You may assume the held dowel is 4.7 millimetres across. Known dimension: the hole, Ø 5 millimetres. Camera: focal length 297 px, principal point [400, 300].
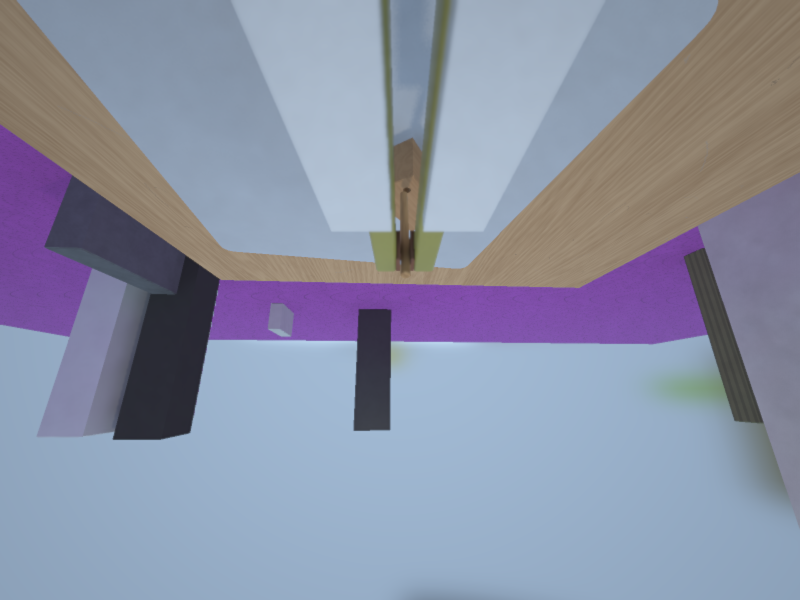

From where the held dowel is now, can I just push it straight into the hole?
No. Swing the held dowel's back end 21° away from the viewer, pivoting on its leading end. Shift the held dowel 1.9 mm to the right and 2.1 mm away from the viewer. Then push it straight in.
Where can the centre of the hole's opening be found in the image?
[406, 190]
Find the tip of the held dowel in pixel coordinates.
[403, 194]
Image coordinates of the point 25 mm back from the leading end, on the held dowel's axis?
[404, 220]
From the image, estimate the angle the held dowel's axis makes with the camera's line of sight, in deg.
32
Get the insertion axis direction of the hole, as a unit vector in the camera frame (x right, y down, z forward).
[0.00, -0.96, 0.30]
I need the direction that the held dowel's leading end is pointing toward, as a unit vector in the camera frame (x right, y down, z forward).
[0.00, -0.79, 0.62]
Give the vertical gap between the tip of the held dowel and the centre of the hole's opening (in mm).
4.6
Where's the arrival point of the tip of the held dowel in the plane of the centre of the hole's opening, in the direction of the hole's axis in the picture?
[403, 188]
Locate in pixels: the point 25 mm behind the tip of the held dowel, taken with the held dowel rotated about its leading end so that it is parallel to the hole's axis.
[403, 231]
